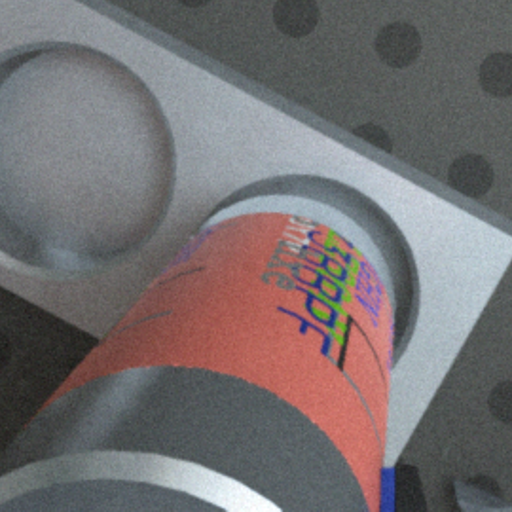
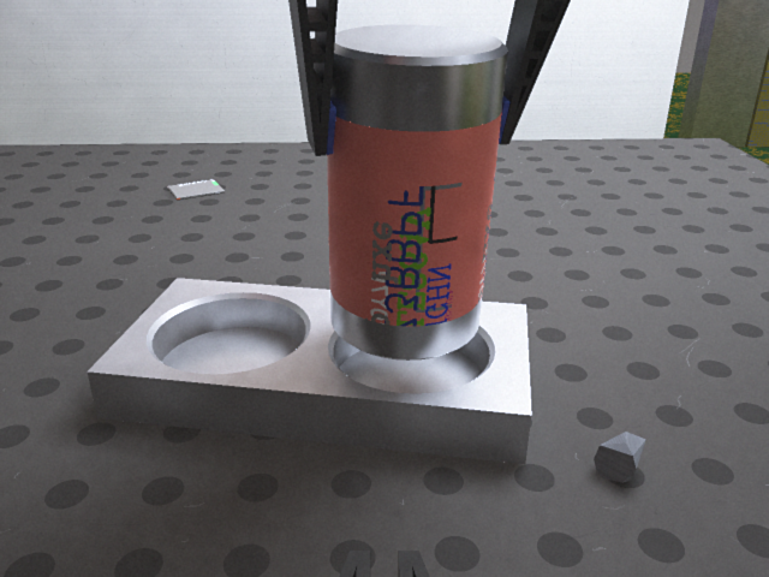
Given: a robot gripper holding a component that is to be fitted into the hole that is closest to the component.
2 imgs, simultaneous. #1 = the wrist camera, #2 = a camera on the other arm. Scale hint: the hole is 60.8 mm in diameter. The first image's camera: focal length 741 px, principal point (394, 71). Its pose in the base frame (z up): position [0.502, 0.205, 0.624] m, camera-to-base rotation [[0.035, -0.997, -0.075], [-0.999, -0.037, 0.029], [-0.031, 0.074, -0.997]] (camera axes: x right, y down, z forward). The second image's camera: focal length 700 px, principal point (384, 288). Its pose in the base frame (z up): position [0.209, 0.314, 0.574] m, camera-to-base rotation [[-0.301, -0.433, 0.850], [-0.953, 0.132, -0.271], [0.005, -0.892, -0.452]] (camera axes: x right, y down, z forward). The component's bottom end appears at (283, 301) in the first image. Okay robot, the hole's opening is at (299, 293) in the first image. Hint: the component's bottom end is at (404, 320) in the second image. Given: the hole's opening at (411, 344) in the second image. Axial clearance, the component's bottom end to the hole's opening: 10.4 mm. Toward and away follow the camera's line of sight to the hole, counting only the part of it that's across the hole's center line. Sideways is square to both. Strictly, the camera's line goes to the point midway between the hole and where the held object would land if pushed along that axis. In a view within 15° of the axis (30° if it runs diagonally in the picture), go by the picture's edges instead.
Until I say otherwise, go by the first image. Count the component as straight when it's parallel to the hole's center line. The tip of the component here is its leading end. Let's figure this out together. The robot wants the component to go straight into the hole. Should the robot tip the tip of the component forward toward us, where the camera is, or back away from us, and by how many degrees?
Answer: Back away from us, 3 degrees.
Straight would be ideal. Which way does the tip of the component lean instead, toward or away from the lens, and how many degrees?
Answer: Toward the lens, 3°
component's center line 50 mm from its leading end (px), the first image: (235, 417)
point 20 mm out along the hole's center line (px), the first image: (286, 324)
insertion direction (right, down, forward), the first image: [0.03, -0.07, 1.00]
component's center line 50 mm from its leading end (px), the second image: (409, 198)
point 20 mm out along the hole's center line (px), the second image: (412, 299)
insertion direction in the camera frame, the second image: [0.00, 0.89, 0.45]
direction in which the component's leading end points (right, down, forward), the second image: [-0.02, 0.87, 0.50]
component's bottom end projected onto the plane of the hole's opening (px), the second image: (404, 343)
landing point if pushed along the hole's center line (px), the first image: (290, 286)
